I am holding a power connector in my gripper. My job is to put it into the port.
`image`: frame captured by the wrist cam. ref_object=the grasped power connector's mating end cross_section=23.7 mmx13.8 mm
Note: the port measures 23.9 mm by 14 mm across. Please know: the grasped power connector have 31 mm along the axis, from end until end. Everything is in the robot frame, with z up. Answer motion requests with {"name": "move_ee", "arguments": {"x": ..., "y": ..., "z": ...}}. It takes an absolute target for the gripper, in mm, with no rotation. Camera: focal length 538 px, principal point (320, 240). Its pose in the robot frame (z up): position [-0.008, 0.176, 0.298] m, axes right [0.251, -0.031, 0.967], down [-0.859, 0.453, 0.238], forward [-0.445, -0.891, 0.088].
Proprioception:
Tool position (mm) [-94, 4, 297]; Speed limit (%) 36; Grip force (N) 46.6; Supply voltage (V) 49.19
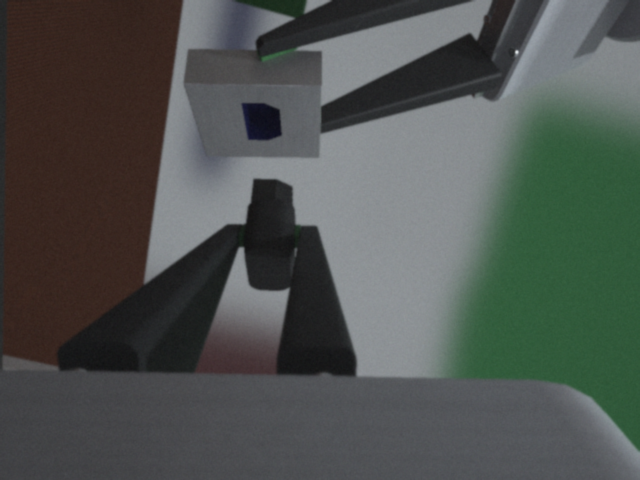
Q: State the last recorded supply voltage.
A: 49.19 V

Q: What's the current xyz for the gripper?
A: [-94, 4, 297]

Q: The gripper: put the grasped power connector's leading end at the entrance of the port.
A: {"name": "move_ee", "arguments": {"x": -73, "y": -18, "z": 285}}
